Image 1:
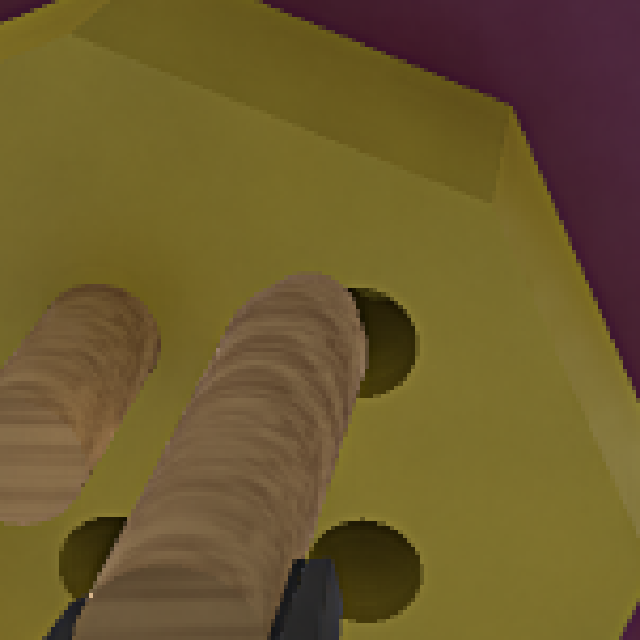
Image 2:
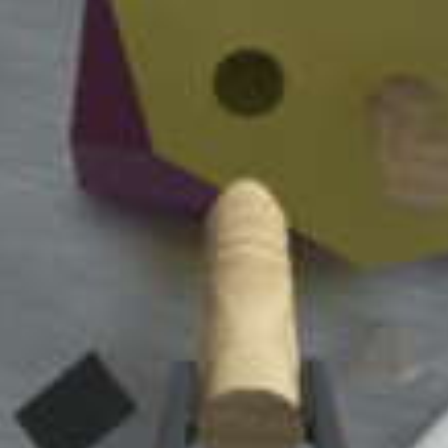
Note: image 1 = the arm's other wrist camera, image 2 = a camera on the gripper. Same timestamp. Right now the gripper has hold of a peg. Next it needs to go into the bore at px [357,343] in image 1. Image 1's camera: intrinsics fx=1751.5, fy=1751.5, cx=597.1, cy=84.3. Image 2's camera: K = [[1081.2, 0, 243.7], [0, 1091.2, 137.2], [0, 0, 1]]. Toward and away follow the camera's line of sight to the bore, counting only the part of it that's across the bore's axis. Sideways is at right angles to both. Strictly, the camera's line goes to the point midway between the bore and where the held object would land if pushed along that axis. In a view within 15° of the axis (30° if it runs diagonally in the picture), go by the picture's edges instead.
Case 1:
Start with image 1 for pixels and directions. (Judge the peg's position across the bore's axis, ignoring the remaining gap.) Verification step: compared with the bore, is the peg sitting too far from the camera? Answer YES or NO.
NO

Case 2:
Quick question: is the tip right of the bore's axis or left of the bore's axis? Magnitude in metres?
left, 0.007 m

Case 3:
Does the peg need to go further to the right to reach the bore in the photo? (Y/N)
Y

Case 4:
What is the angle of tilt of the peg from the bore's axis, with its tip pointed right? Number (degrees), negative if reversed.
0
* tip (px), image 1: [310, 316]
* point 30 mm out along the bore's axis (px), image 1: [321, 453]
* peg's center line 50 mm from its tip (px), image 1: [215, 547]
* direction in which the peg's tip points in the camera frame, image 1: [0.01, -0.27, 0.96]
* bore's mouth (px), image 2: [248, 83]
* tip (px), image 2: [245, 204]
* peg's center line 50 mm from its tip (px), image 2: [248, 362]
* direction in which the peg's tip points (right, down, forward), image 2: [-0.01, -0.44, 0.90]
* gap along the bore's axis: 0.026 m
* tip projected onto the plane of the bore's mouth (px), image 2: [243, 147]
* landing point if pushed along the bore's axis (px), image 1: [343, 236]
